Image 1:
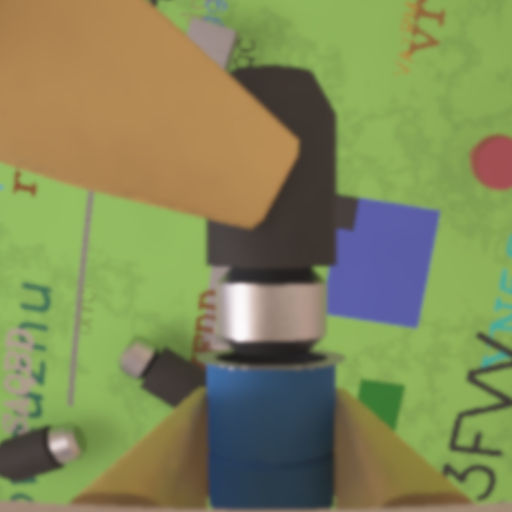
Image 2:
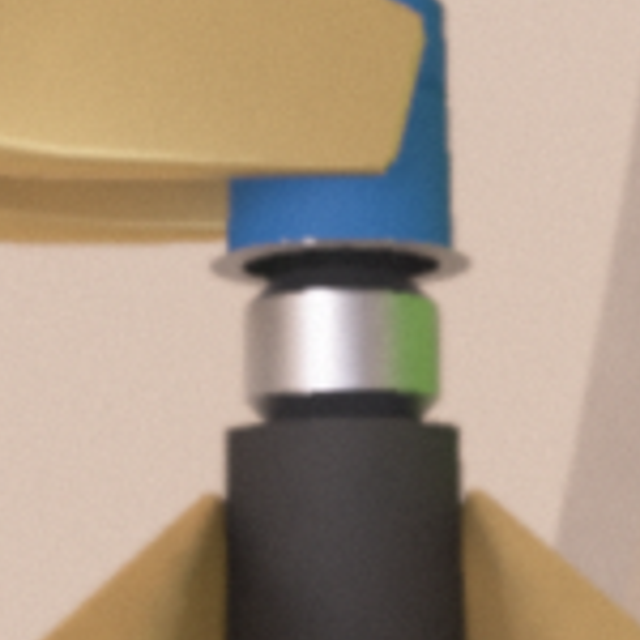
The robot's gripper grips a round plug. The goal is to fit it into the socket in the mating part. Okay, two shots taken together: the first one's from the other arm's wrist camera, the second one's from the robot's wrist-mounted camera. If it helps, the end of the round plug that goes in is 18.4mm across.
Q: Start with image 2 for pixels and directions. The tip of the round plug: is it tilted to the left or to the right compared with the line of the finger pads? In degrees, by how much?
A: 0.0°
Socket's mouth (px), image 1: (271, 357)
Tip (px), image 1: (271, 349)
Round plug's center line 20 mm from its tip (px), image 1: (271, 228)
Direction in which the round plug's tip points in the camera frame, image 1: [0.00, 1.00, -0.03]
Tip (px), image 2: (341, 280)
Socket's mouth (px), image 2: (340, 267)
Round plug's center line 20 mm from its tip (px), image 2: (343, 495)
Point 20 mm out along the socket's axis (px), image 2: (343, 481)
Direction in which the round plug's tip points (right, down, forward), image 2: [-0.01, -0.96, 0.27]
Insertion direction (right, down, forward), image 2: [-0.01, -0.96, 0.27]
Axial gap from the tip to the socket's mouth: 1.3 mm
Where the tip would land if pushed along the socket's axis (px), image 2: (340, 267)
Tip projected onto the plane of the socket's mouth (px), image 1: (271, 357)
